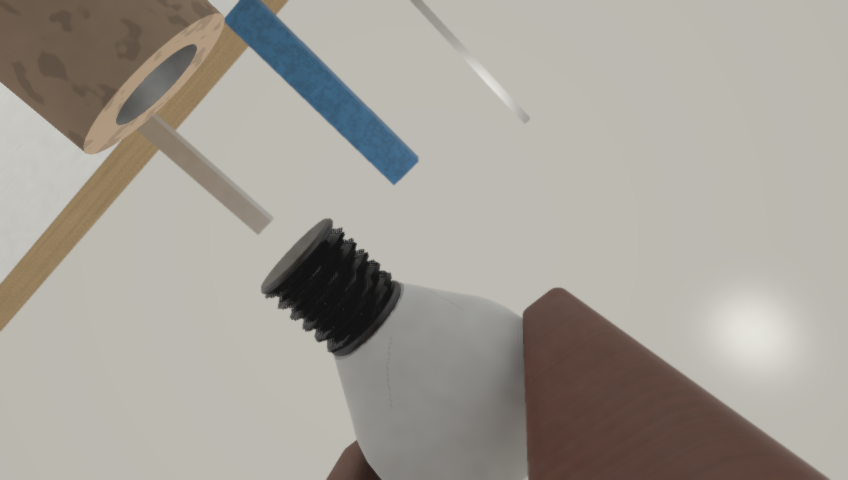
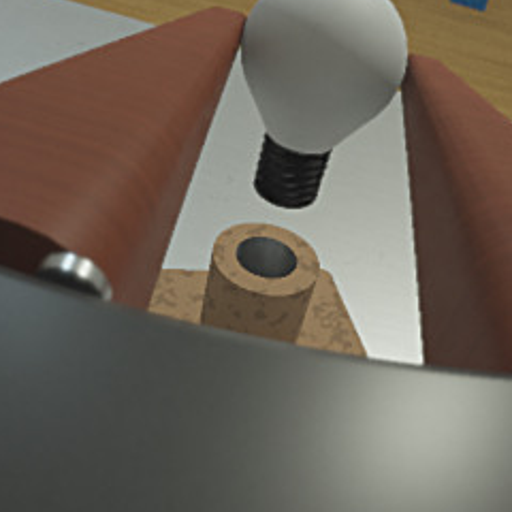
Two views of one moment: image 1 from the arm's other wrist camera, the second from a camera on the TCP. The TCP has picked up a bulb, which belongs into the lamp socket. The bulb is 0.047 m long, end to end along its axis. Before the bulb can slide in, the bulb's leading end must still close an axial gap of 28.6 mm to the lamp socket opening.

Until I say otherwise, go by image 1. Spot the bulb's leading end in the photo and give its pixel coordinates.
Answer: (294, 252)

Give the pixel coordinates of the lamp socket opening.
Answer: (157, 85)

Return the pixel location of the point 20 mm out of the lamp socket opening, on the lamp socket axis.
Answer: (267, 183)

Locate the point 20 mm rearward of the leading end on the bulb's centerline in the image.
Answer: (398, 346)

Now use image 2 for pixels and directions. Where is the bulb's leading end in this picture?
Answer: (284, 190)

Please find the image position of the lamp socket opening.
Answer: (266, 256)

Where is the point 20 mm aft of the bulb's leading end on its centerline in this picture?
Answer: (308, 107)

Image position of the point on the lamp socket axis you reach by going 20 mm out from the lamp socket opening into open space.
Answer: (282, 192)

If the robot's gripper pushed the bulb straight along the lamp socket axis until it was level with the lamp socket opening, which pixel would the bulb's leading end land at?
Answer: (260, 287)

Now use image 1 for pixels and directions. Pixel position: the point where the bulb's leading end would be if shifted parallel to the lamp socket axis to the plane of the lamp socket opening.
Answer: (117, 98)

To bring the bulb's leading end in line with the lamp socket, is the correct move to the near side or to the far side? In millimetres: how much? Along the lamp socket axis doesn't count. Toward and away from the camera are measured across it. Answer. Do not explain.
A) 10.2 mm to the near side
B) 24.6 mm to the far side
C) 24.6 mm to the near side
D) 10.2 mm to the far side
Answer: D

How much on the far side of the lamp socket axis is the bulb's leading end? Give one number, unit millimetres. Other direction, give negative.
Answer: -10.2

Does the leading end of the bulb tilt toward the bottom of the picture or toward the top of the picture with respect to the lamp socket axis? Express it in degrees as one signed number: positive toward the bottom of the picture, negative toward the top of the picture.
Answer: -1

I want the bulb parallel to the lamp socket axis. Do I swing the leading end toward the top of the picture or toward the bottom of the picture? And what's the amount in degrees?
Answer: 1° down
